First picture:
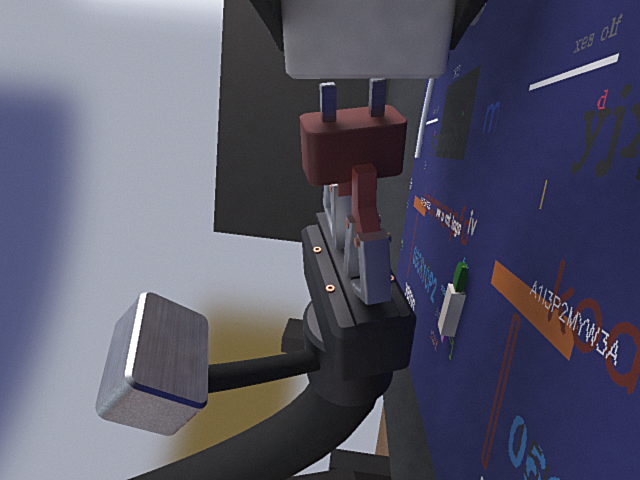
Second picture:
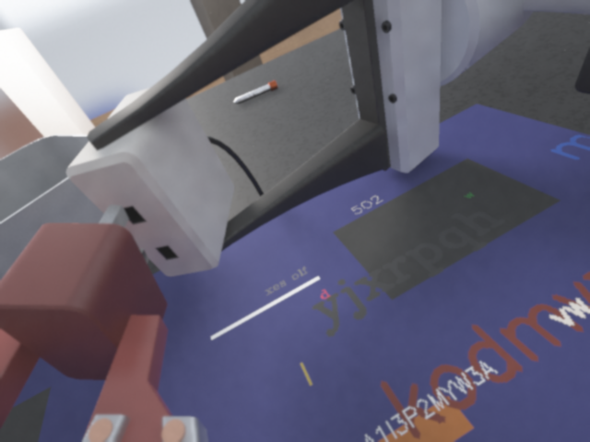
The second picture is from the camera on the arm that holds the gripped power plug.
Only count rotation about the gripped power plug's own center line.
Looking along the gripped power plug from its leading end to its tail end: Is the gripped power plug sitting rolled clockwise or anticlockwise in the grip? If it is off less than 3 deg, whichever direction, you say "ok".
ok
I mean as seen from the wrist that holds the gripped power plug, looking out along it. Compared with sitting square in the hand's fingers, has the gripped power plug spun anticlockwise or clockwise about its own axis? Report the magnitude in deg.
0.0 deg
